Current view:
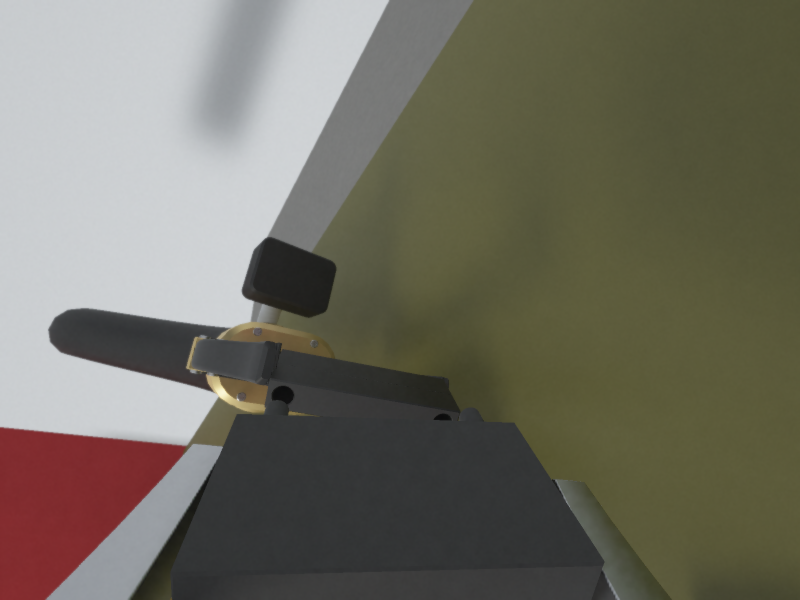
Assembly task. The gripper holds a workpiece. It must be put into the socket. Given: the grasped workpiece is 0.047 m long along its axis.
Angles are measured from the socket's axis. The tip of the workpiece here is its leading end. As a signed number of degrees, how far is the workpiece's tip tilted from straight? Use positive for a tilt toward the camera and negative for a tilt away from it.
+5°
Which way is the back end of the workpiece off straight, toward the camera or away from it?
Away from the camera, by 5°.
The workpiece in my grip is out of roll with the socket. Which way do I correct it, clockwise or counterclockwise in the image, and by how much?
Clockwise, by 8°.
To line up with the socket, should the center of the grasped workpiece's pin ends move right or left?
Left
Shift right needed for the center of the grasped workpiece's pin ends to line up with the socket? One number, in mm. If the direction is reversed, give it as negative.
-2.8
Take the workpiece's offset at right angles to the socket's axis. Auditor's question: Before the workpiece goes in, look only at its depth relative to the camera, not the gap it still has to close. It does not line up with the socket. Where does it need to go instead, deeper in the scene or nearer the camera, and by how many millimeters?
Deeper in the scene, 8.2 mm
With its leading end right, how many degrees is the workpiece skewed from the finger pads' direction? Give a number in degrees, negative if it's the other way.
-7
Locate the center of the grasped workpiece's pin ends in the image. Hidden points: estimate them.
(376, 412)
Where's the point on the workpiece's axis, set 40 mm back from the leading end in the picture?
(395, 555)
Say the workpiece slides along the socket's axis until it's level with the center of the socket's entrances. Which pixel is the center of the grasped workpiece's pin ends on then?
(372, 382)
